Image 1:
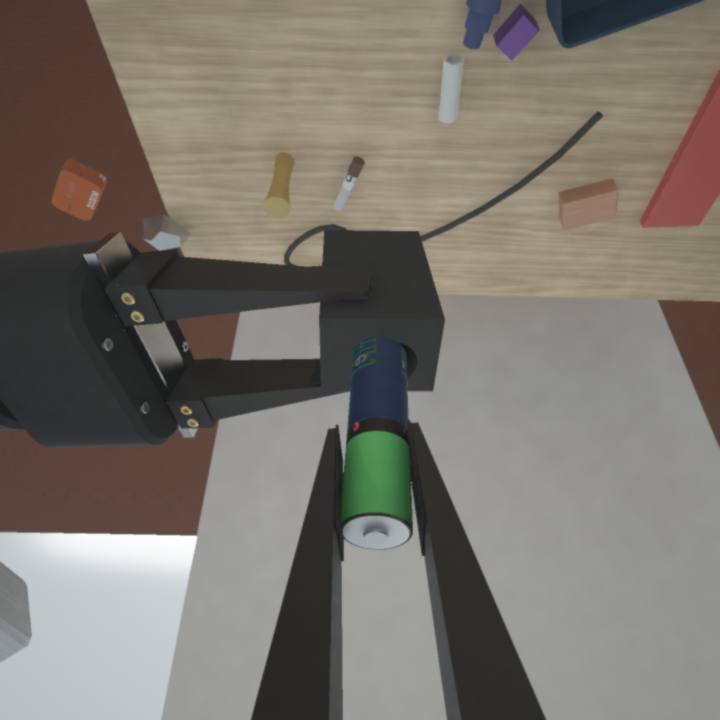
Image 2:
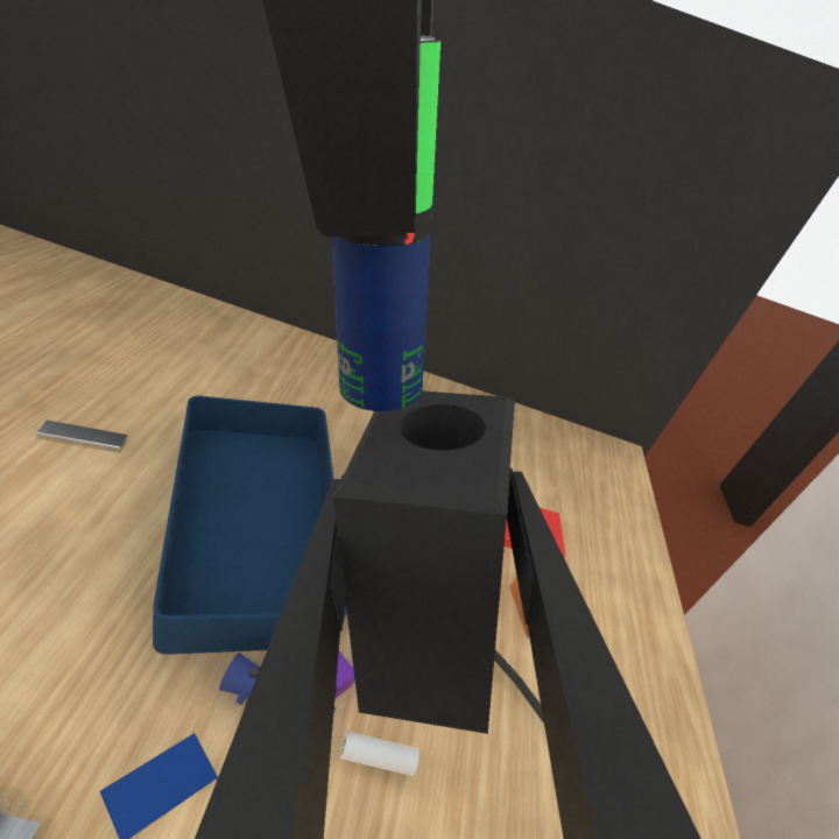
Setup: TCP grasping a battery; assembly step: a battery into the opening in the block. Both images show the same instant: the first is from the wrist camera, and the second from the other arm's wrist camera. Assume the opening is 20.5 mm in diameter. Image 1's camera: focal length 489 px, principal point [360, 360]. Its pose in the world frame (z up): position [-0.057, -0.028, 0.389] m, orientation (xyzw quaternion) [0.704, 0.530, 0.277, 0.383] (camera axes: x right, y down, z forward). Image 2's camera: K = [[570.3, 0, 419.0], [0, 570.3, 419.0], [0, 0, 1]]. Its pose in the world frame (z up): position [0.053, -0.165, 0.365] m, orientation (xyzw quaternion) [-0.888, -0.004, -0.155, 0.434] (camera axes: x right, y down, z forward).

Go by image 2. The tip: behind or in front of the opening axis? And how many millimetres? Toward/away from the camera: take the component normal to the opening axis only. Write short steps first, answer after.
Image 2: tip at [381, 388], opening at [442, 425]
Image 1: tip at [379, 356], opening at [390, 363]
Let g be the gap along the axis, d the offset away from image 2's camera, and s the offset to the right in image 2
s ≈ -13.8 mm
In image 2 it looks 8.1 mm out along the axis: 0.85 g + 0.53 d + 0.03 s = 8.1
In image 1 it looks -3.4 mm across the axis (right is positive): 1.0 d + 0.03 s = -3.4
Solving: g = 11.9 mm, d = -3.0 mm
=> 3.0 mm in front
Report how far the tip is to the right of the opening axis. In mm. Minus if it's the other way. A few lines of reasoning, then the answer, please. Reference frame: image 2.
Tip at [381, 388], opening at [442, 425]
Gap along the axis ≈ 11.9 mm
Pushed straight in, it lands at [383, 434]
Its miss has a component of 58.8 px to the left
Scale that way ≈ 4.26 px/mm
Offset = 58.8 / 4.26 = 13.8 mm
=> -13.8
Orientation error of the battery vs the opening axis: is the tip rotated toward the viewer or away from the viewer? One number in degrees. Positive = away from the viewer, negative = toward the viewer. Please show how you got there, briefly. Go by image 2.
If it were straight, the battery would be seen about 62° from end-on
It's seen about 57° from end-on
Its back end leans 62 - 57 = 5° toward the viewer, so its tip points away from the viewer
=> 5
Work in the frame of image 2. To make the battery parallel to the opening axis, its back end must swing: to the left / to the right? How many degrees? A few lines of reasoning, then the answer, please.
Tip at [381, 388]
30 mm back along its center line: [381, 256]
If it were straight, that would be at [373, 252]
The difference has a component of 8.1 px to the right
At about 5.21 px/mm, that's 8.1 / 5.21 = 1.6 mm
Its back end leans asin(1.6 / 30) = 3° that way, so its tip points to the left
=> 3° left
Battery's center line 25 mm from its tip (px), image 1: [378, 411]
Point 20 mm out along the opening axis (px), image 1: [395, 399]
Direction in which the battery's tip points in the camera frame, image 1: [0.04, -0.68, 0.73]
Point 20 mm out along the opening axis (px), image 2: [442, 348]
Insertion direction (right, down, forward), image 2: [0.01, 0.85, 0.52]
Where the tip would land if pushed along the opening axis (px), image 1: [377, 335]
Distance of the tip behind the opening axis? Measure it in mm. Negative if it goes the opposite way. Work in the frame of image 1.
-13.6
